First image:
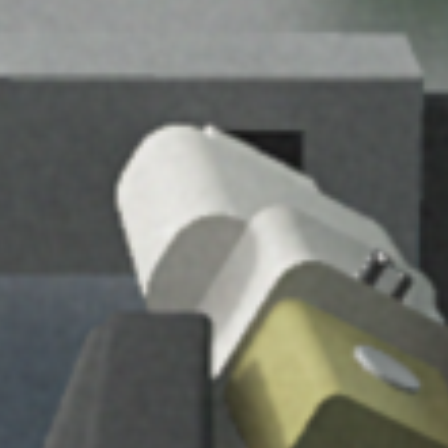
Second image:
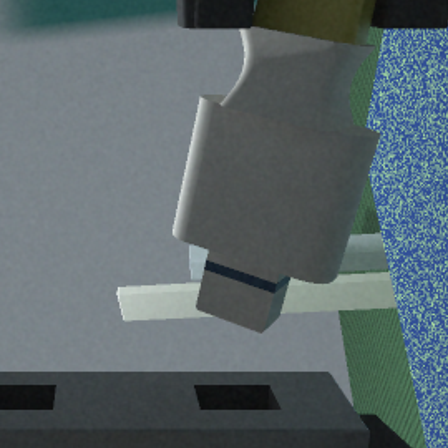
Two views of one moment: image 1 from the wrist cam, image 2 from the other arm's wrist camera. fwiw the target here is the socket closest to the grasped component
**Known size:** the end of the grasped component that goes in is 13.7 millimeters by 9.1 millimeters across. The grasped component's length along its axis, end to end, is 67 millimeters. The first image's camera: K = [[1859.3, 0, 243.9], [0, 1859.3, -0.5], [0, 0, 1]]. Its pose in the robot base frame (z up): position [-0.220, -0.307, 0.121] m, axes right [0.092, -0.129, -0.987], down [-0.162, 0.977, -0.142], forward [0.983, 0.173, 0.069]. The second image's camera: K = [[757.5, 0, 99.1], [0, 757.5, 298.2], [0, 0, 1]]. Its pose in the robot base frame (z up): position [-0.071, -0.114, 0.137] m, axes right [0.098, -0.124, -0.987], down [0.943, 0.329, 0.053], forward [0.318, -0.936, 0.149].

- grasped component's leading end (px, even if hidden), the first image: [238, 185]
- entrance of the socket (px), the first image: [240, 173]
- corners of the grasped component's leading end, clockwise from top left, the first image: [208, 126], [307, 179], [268, 243], [169, 192]
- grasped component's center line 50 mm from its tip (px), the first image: [332, 384]
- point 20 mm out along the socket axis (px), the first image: [241, 221]
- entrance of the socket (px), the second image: [236, 397]
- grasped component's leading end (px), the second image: [237, 314]
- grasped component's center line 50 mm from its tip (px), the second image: [306, 42]
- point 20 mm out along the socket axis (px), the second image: [242, 299]
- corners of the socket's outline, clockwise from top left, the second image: [193, 385], [269, 385], [281, 409], [200, 409]
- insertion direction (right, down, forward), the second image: [0.00, 0.94, 0.33]
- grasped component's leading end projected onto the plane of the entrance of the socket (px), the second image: [232, 390]
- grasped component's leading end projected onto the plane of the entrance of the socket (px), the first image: [238, 149]
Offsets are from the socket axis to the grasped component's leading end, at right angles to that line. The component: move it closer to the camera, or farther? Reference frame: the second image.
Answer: Closer
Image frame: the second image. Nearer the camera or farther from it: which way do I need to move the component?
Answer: Nearer the camera.
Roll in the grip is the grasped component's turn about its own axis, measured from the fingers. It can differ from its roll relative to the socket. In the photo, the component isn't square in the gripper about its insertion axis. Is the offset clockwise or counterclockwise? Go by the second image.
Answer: Clockwise
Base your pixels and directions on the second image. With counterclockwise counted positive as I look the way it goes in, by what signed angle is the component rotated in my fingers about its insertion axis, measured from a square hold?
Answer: -30.9°
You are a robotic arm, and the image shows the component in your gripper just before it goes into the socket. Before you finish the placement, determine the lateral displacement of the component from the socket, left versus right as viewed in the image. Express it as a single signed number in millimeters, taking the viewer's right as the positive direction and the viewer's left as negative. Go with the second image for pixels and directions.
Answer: -1 mm
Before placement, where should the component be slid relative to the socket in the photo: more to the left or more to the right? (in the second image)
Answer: It should be slid more to the right.
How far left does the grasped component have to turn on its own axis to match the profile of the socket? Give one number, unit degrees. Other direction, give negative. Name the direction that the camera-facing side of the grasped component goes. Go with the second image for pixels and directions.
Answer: -30.6
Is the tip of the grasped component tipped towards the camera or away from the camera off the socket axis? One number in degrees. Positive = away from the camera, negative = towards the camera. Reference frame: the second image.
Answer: +2.4
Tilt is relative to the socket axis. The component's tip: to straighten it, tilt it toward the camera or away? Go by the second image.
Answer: Toward, by 2.4°.
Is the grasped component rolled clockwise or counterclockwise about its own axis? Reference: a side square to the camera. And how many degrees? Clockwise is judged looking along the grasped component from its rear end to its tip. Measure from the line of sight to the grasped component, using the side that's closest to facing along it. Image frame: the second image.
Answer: clockwise, 15.8 degrees
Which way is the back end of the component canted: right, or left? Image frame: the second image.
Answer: It's canted right.
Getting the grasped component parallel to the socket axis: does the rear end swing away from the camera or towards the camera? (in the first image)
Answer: towards
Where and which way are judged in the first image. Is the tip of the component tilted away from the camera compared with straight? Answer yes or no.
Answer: no
